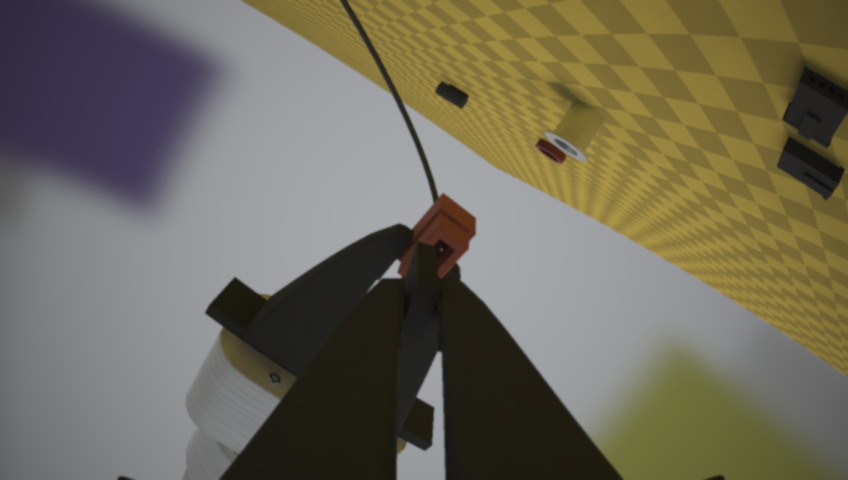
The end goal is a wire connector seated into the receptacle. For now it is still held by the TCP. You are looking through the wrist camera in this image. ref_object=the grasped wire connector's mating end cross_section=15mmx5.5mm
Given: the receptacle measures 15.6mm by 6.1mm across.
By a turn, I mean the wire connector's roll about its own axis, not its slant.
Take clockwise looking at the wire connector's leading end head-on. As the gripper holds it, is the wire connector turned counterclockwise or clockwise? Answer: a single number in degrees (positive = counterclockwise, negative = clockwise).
17

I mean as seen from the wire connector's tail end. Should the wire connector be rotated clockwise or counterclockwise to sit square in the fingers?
Counterclockwise

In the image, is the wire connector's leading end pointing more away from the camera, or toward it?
Away
